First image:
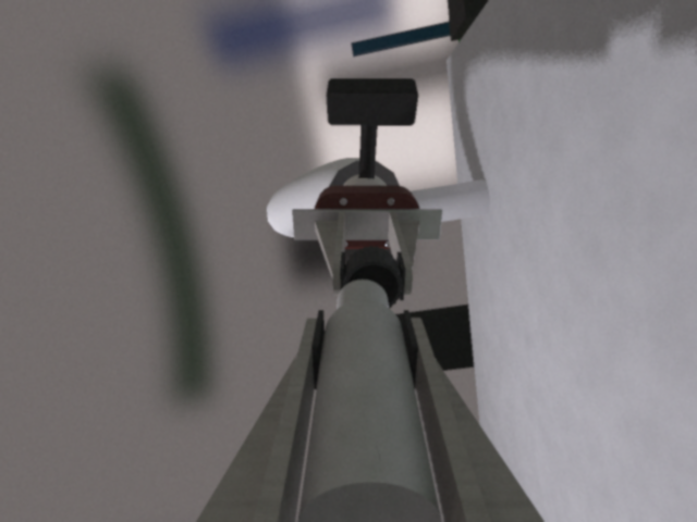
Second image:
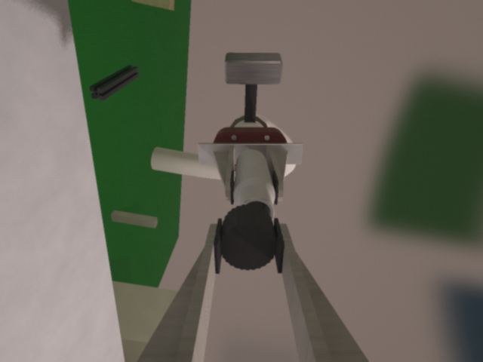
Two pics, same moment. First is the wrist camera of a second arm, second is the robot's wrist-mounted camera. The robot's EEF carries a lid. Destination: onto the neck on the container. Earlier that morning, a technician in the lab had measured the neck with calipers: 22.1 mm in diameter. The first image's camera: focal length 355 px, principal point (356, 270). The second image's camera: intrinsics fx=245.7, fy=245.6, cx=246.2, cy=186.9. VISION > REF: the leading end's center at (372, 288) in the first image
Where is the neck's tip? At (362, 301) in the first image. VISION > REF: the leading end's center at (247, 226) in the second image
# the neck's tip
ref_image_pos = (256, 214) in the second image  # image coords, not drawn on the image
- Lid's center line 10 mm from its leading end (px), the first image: (372, 278)
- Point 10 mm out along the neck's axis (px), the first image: (361, 291)
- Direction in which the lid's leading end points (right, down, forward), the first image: [0.00, 0.42, -0.91]
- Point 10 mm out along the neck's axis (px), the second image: (256, 223)
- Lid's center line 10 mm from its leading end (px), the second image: (248, 236)
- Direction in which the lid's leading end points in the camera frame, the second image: [-0.02, -0.40, 0.92]
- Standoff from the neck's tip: 13.0 mm
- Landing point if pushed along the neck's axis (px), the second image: (247, 214)
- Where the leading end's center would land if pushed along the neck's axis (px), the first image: (374, 301)
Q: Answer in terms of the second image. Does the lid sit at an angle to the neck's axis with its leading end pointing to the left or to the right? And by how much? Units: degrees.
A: 0.0°
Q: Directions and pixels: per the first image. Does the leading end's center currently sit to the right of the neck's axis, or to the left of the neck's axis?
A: Right
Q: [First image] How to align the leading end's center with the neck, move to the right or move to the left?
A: Left
